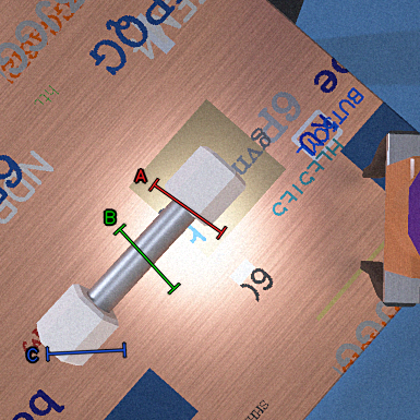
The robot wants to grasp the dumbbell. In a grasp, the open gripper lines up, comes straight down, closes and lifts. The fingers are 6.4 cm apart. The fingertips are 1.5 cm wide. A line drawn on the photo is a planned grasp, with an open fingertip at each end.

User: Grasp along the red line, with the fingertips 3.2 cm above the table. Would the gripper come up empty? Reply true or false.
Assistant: true
